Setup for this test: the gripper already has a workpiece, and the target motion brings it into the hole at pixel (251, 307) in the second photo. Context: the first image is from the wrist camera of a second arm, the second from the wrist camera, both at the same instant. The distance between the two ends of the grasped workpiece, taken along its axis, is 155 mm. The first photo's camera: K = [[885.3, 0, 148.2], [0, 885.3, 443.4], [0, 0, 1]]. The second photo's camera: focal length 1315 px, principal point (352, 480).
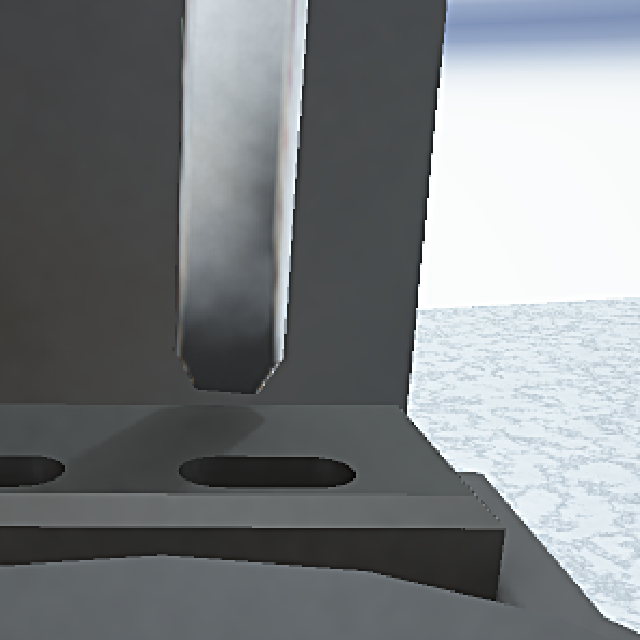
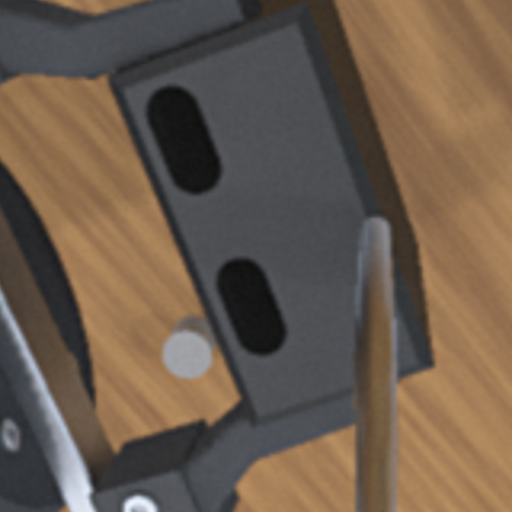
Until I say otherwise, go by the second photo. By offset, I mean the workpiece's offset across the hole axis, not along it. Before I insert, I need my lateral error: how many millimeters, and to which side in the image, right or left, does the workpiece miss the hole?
17 mm, right
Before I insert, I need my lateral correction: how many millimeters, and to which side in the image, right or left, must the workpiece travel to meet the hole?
17 mm, left
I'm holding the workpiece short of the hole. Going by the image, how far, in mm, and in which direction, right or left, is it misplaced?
17 mm, right
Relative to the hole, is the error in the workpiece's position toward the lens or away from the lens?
Toward the lens
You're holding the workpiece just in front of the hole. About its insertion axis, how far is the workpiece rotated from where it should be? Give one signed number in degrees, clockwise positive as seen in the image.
+15°
